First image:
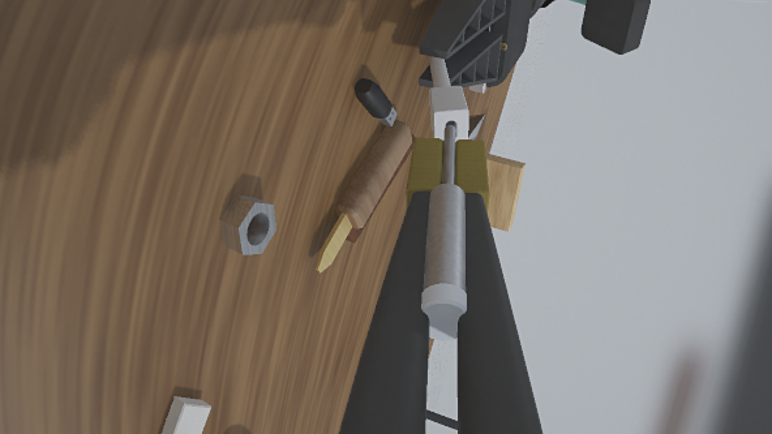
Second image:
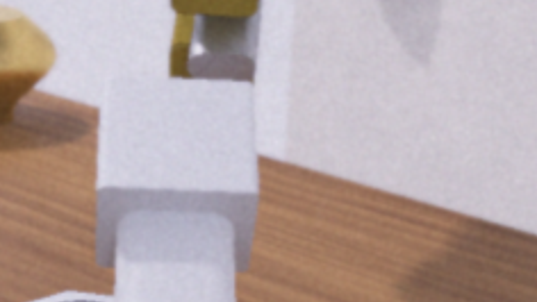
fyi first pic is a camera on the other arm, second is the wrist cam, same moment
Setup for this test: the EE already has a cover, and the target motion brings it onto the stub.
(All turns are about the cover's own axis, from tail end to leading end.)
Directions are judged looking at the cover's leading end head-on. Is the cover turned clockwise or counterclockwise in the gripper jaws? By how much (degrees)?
3 degrees counterclockwise

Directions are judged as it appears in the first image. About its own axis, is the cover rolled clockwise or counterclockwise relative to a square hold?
Counterclockwise

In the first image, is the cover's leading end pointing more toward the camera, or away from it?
Toward

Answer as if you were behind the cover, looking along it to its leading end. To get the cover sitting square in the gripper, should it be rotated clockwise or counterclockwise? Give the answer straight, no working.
Counterclockwise

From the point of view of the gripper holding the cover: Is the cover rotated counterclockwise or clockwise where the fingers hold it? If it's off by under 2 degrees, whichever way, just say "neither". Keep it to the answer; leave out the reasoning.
Clockwise
